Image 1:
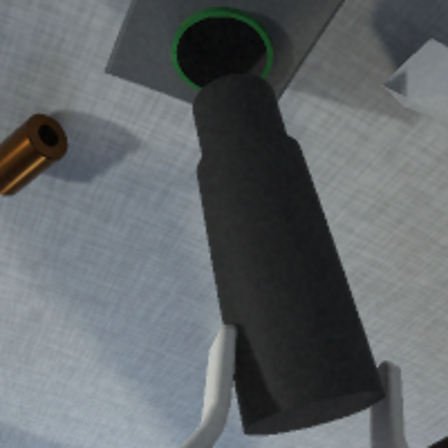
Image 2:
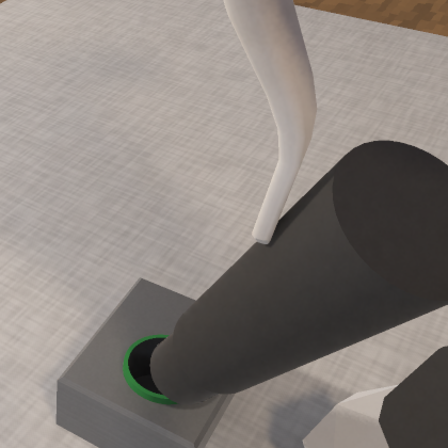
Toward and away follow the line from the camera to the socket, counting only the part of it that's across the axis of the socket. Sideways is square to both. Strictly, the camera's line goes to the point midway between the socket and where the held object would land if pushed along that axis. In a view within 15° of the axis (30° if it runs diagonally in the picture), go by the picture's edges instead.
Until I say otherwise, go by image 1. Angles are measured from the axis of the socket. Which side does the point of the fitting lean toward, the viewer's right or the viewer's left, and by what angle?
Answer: The viewer's left, 20°
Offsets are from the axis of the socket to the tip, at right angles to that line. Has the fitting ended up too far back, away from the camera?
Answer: Yes
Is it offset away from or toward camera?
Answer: Away
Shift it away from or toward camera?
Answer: Toward
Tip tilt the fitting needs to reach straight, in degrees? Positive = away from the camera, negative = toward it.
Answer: +13°
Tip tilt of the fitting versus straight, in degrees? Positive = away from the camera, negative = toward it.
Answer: -13°
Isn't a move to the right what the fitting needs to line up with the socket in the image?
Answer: No
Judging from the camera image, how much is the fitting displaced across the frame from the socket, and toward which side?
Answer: 5 mm toward the right
